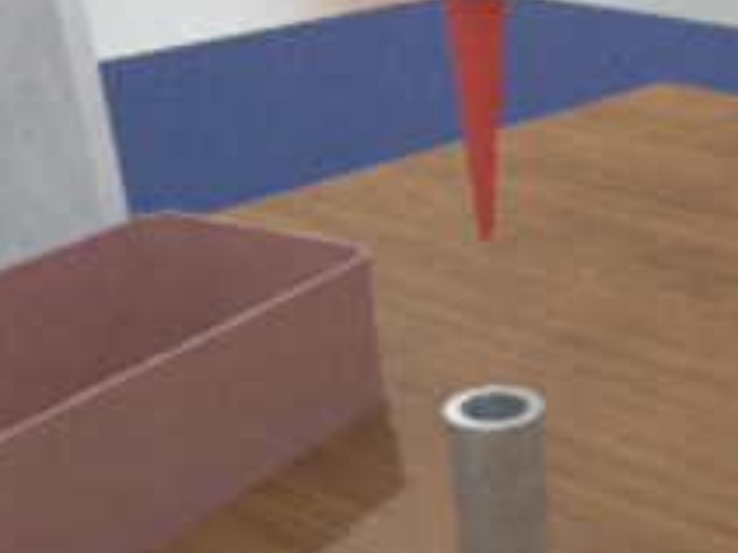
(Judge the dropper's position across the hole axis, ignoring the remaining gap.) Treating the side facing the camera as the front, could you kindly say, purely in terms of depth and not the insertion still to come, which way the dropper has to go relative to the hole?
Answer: Toward the front

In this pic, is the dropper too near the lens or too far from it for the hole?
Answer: Too far

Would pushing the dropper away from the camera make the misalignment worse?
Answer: Yes
